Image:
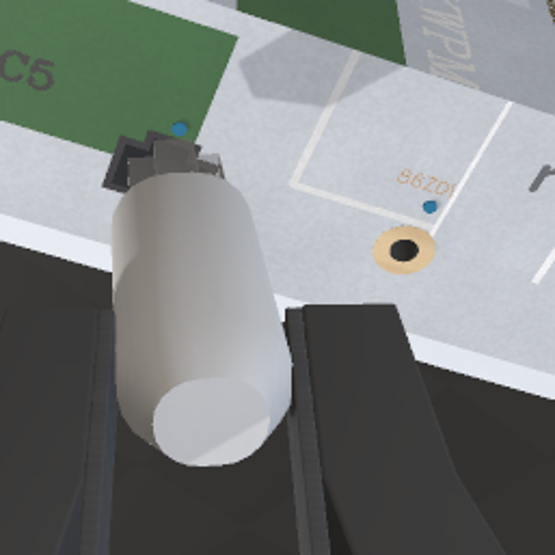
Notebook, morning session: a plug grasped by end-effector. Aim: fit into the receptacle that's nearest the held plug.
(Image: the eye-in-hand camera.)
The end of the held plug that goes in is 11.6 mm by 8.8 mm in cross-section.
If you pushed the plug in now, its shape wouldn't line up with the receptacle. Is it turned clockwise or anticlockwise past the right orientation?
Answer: It's turned anticlockwise past it.
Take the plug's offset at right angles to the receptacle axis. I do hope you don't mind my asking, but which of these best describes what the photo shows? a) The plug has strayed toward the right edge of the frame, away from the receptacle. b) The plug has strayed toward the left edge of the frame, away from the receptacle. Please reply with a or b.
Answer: a
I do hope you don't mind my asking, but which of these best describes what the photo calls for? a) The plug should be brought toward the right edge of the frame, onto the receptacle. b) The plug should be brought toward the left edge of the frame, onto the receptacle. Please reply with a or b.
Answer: b
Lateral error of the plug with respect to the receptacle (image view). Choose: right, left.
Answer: Right
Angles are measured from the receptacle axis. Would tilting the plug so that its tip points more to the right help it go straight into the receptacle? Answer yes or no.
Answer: yes
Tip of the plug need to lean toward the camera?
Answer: Yes
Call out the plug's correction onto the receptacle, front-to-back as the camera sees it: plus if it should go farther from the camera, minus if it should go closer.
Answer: +7.0 mm
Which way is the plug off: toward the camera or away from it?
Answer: Toward the camera, 7.0 mm.
